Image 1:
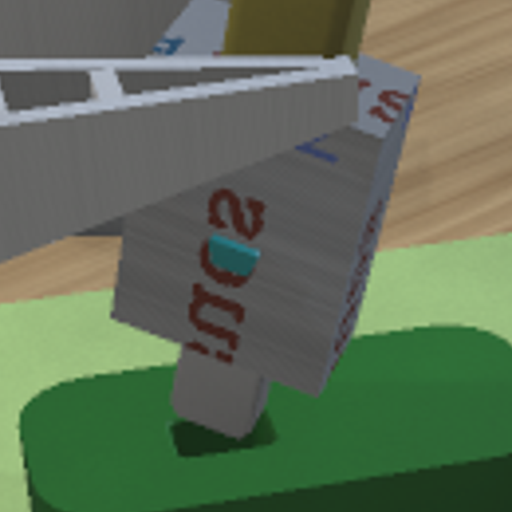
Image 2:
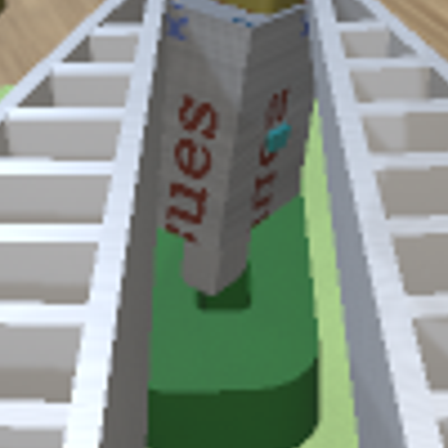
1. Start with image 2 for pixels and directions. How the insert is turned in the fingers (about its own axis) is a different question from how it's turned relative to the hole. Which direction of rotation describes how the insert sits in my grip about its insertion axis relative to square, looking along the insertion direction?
Clockwise
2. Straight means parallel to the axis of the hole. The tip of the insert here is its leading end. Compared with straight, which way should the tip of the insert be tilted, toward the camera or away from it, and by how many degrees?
Away from the camera, 10°
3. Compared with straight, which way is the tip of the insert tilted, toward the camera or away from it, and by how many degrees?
Toward the camera, 10°
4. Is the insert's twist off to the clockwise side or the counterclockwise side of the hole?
clockwise
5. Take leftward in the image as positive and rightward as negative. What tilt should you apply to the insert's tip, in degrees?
-12°
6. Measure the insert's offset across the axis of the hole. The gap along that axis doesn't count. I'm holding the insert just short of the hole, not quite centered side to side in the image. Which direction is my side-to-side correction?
Rightward.
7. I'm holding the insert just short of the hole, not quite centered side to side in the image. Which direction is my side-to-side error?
Leftward.
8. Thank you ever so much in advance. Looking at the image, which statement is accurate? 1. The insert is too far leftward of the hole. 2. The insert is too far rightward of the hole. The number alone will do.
1
